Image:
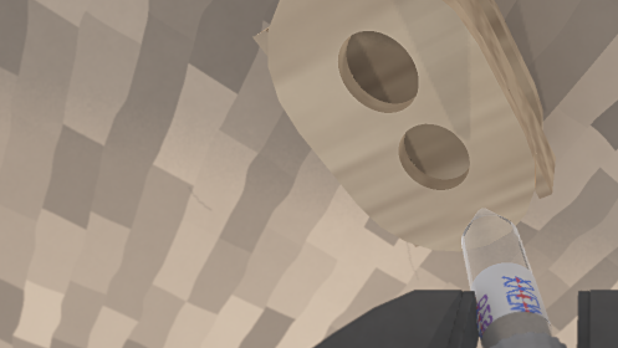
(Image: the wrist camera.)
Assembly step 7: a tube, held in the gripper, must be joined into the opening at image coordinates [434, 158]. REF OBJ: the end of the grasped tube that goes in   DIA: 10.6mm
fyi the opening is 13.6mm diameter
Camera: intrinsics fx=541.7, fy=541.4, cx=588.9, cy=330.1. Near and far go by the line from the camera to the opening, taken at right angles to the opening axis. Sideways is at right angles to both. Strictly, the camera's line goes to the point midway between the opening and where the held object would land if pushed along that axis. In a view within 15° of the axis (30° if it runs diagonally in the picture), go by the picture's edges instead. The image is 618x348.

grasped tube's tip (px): (483, 214)
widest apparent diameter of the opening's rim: 75 px
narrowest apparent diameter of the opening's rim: 61 px
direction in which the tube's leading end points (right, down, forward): [-0.27, -0.66, 0.70]
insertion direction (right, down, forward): [0.00, -0.69, 0.73]
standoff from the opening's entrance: 6 mm
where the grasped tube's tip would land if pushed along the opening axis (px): (487, 197)

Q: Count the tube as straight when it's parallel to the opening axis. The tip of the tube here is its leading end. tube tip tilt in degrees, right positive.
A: -14.4

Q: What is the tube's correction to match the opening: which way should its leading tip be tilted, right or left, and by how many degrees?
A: Right, 14.4 degrees

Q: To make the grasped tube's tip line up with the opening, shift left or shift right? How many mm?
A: 12 mm left

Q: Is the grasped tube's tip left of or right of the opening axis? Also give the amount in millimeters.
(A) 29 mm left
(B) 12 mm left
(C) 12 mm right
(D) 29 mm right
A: C

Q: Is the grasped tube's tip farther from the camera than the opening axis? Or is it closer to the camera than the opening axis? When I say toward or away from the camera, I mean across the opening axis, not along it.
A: farther
